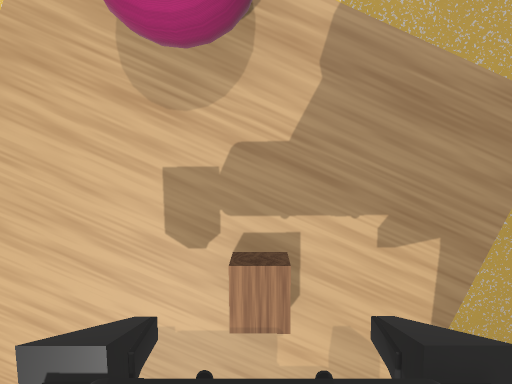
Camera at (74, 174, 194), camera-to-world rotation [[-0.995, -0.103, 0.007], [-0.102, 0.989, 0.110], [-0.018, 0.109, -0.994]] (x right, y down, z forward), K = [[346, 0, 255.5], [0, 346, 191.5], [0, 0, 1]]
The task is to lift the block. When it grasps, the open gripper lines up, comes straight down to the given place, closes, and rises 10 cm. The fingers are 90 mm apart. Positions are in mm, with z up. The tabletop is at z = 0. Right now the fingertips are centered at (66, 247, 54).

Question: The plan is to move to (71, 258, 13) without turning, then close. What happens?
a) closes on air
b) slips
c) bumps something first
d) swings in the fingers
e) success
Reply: e

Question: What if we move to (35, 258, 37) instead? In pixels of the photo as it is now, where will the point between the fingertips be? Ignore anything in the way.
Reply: (326, 340)
